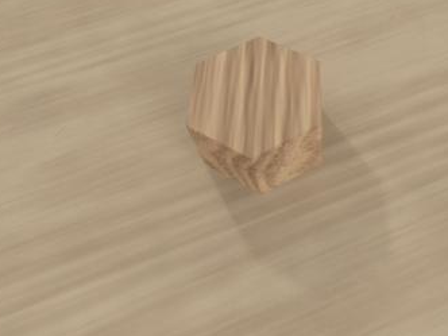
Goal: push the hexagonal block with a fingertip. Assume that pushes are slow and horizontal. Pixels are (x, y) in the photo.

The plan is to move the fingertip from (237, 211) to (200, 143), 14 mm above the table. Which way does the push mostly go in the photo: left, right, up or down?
up

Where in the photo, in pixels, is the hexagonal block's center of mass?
(260, 115)

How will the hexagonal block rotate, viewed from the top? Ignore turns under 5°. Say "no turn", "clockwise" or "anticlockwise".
clockwise
